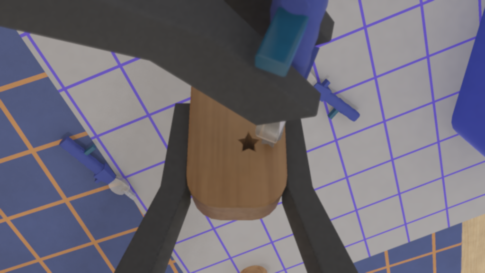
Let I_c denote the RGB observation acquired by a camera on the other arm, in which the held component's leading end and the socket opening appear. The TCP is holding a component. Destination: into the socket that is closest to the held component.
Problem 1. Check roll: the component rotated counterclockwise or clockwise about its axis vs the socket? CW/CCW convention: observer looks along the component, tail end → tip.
clockwise
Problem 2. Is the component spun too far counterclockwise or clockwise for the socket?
Clockwise
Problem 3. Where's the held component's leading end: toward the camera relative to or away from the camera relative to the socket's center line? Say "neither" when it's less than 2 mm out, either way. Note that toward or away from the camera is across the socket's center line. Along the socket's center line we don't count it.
neither
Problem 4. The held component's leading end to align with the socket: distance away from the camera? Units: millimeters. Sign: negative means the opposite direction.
-1.0
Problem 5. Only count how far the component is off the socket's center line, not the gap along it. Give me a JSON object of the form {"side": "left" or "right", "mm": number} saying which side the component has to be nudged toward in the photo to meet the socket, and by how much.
{"side": "left", "mm": 5.4}
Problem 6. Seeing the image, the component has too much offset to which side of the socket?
The right
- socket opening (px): (248, 142)
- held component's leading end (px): (270, 139)
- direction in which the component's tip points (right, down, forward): [-0.02, 0.39, 0.92]
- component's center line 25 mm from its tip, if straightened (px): (280, 93)
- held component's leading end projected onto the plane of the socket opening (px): (269, 142)
